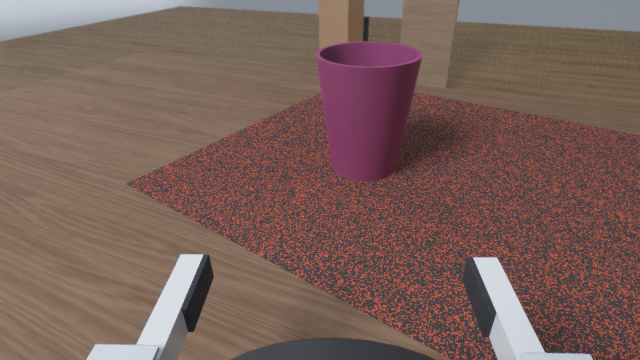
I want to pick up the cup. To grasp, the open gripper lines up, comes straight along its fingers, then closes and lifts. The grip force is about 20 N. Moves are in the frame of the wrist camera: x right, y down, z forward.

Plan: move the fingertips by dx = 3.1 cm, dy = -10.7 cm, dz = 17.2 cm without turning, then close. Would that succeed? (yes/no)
yes
